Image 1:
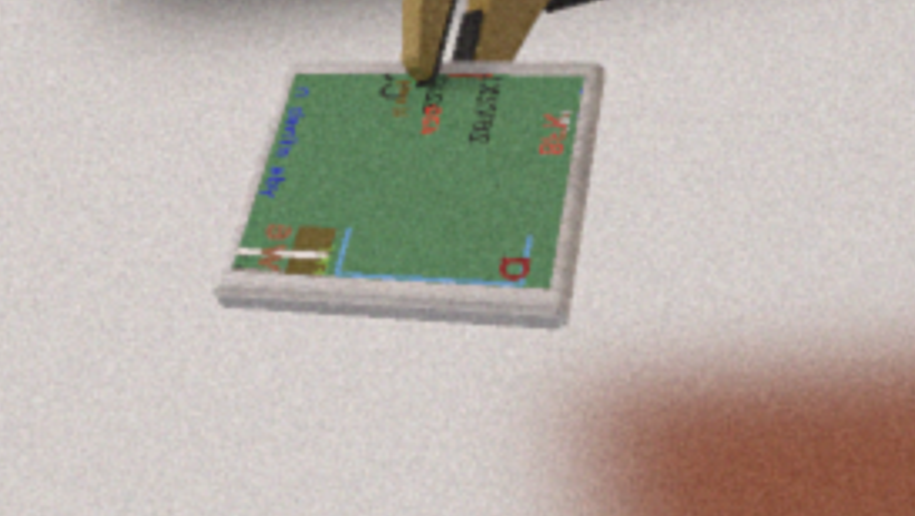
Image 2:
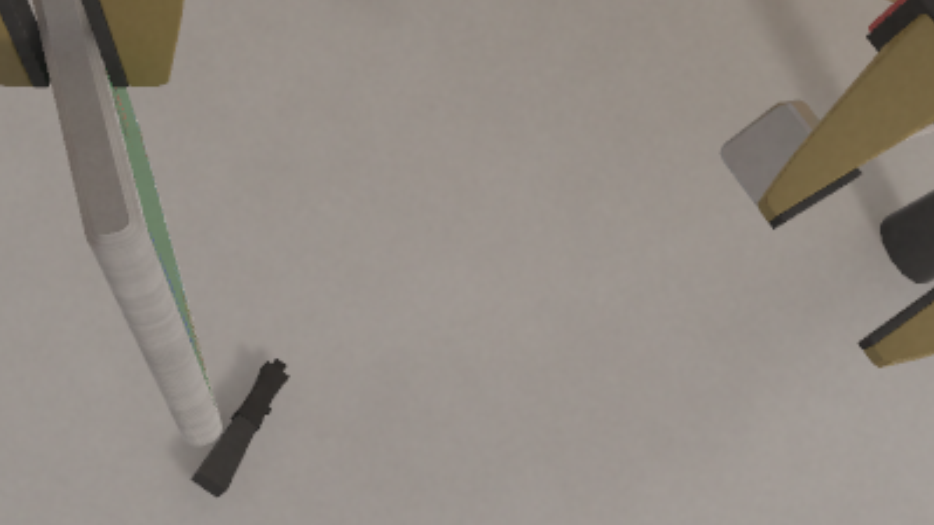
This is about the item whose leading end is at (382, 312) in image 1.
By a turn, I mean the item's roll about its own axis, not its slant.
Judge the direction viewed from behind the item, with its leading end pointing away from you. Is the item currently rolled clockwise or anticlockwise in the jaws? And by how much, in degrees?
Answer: 19° anticlockwise
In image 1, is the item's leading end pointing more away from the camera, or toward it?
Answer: Toward
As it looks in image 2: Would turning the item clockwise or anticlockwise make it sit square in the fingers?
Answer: Clockwise
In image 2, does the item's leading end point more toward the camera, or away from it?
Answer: Away
